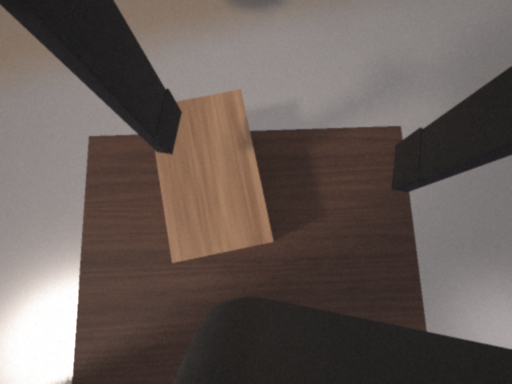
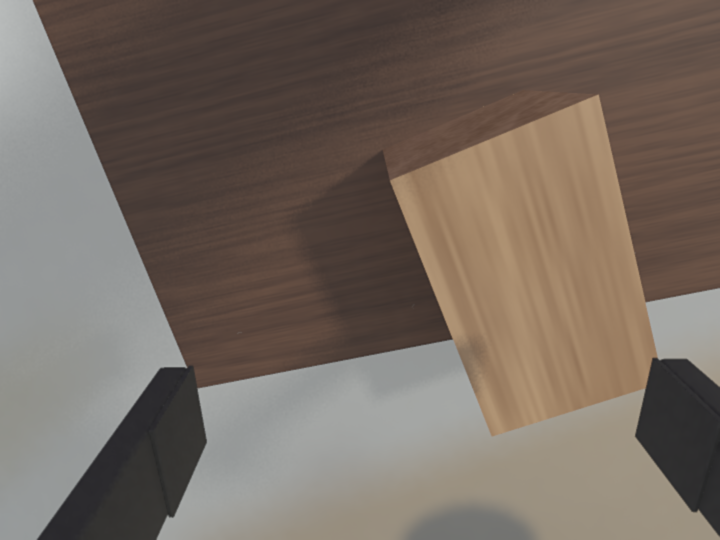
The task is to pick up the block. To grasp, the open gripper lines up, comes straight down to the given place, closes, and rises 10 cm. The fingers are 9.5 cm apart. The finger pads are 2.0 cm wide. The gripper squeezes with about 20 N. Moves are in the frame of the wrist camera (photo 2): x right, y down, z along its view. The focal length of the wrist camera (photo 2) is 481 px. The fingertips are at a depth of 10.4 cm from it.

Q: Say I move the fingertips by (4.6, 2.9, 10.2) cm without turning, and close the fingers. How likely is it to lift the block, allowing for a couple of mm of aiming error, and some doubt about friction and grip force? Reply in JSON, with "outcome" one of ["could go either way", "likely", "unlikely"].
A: {"outcome": "unlikely"}

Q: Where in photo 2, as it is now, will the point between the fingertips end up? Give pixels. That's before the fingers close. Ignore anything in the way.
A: (498, 402)

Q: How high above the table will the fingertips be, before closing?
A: 2.8 cm

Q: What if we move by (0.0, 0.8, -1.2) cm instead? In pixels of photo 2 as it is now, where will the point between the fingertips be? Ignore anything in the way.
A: (427, 461)

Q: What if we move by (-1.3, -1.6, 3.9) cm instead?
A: (359, 311)

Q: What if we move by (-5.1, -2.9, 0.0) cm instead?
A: (184, 267)

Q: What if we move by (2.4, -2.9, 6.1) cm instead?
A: (467, 268)

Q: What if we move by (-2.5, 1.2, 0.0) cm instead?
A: (304, 454)

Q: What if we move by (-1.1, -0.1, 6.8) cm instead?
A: (363, 346)
